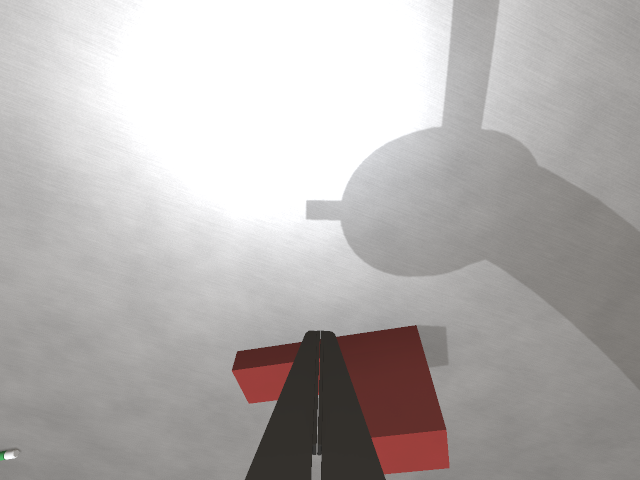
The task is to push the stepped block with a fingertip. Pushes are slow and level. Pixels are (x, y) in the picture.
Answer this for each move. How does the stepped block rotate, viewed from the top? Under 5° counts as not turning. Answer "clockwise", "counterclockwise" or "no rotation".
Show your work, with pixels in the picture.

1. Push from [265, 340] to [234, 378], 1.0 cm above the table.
Center of mass: [362, 388]
Looking along the push, its line passes 6.0 cm right of the center of mass.
Pushing on the right turns it counterclockwise.
Answer: counterclockwise
